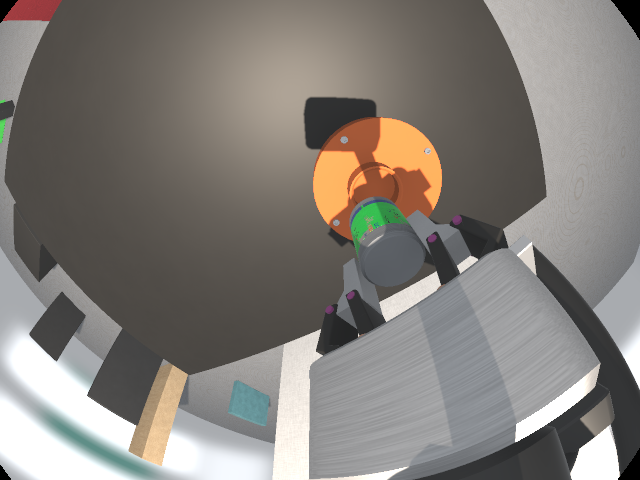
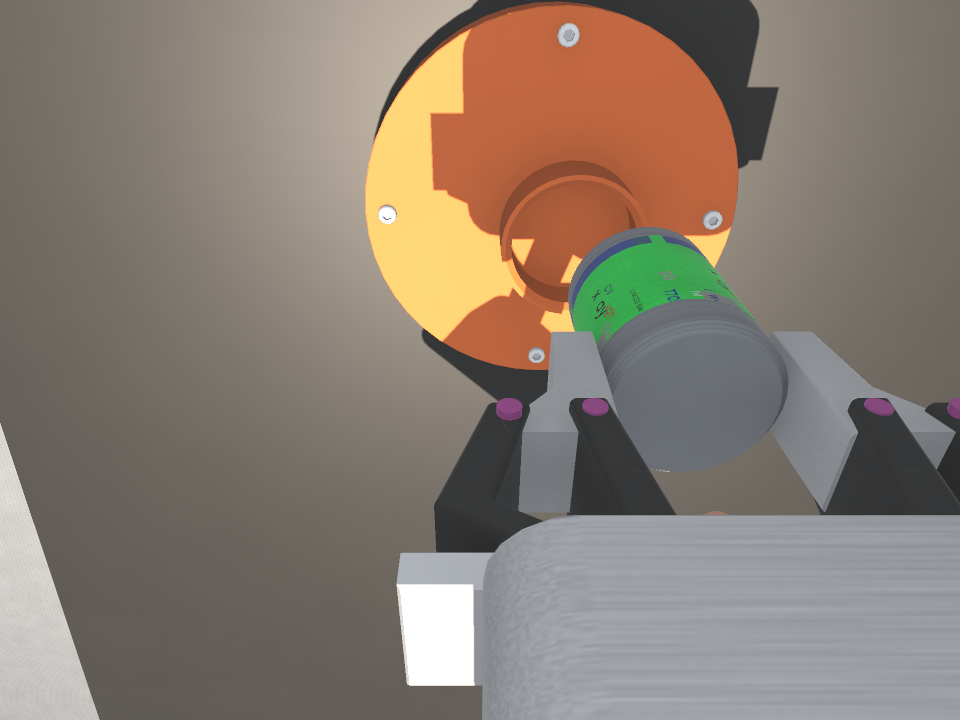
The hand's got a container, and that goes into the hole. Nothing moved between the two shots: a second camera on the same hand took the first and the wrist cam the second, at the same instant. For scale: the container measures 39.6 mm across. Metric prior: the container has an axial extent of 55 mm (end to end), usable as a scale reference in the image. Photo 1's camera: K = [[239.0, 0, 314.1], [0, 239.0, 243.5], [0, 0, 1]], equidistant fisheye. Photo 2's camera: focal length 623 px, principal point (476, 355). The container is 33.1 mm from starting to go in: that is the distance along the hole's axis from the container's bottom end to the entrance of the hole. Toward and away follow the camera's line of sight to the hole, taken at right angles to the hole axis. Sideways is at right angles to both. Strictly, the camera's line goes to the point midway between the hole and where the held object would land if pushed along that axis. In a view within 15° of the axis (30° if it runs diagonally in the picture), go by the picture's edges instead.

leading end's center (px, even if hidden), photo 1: (374, 219)
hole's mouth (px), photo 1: (377, 193)
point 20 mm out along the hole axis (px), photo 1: (383, 201)
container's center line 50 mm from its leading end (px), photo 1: (392, 258)
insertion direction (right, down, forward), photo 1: [0.00, -0.53, 0.85]
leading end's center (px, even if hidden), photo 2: (637, 291)
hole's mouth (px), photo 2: (574, 249)
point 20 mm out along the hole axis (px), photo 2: (583, 274)
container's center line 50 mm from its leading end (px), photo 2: (687, 393)
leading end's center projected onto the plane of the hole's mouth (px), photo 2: (615, 246)
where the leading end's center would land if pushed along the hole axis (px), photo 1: (366, 203)

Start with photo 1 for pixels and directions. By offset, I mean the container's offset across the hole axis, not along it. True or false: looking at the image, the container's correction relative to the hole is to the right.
True

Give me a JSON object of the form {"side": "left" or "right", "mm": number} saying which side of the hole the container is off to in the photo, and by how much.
{"side": "left", "mm": 12.8}

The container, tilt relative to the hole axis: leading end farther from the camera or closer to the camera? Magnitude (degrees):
0°

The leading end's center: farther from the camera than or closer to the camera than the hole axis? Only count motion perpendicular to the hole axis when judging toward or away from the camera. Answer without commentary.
farther

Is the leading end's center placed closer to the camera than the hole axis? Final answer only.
no
